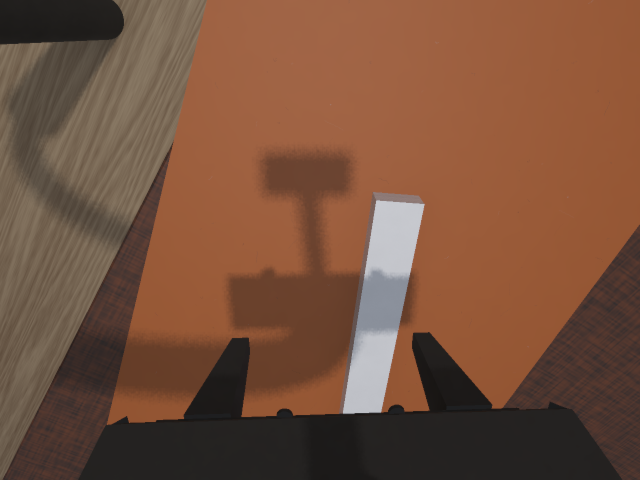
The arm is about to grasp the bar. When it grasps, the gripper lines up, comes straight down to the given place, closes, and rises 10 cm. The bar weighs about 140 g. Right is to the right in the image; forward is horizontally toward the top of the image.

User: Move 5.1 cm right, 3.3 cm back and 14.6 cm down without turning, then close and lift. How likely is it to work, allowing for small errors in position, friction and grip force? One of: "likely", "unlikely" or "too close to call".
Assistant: too close to call

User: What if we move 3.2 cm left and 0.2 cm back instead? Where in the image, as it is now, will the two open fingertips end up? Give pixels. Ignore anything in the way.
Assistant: [173, 348] and [337, 343]

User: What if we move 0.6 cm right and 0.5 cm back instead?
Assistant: [263, 353] and [424, 348]

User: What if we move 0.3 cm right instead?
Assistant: [257, 344] and [420, 339]

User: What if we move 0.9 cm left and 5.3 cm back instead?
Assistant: [238, 433] and [383, 428]
